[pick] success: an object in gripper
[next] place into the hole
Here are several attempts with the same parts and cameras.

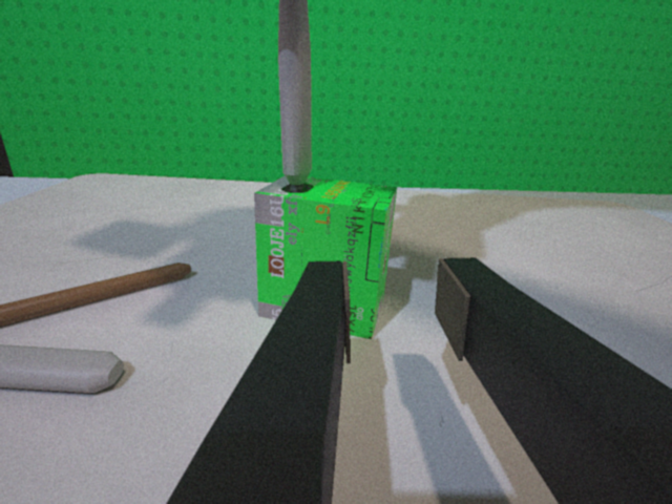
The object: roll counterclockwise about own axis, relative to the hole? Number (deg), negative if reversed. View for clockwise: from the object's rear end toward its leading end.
-2
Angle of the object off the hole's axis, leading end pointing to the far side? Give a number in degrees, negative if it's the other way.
2
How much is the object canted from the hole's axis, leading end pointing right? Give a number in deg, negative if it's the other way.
2

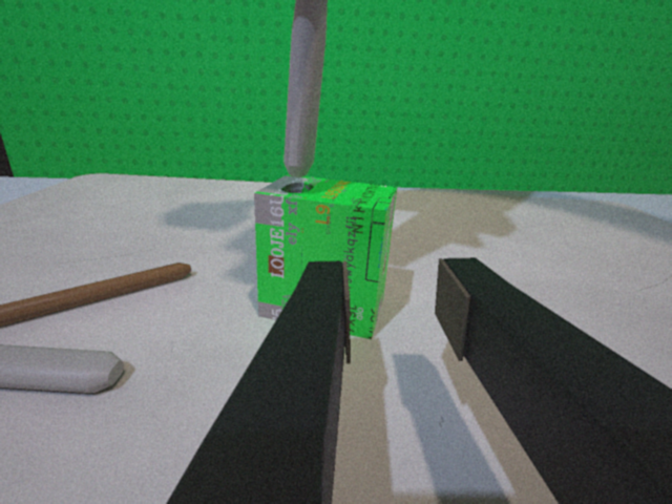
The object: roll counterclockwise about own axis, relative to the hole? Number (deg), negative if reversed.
0
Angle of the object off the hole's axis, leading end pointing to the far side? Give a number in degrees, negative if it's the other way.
3
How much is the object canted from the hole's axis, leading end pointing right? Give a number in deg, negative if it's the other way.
-4

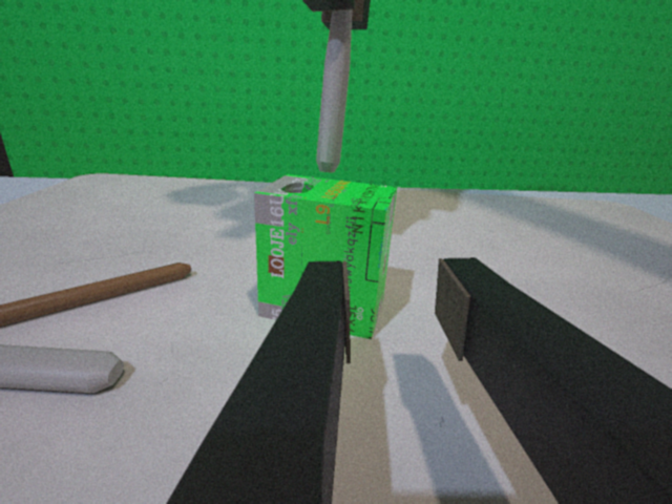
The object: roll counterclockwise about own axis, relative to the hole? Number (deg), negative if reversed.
-4
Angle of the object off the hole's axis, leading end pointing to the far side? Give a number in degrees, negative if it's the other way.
-8
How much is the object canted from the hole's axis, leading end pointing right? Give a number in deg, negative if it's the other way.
-3

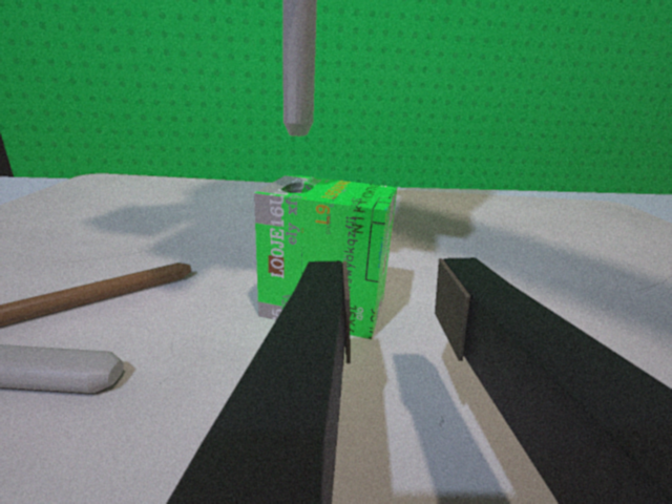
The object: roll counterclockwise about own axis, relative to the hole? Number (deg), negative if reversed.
0
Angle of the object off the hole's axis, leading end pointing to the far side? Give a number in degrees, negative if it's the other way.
0
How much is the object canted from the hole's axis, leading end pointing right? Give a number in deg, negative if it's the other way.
0

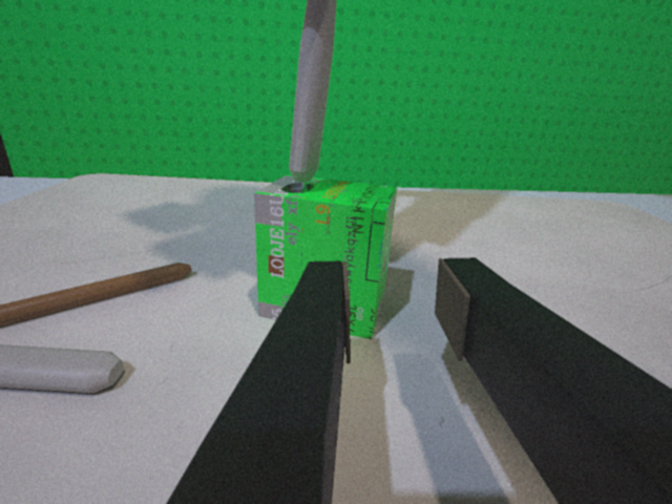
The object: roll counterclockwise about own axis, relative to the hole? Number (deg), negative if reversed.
-2
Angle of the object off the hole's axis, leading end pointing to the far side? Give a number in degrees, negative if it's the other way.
3
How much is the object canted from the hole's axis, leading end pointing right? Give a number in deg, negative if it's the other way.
-5
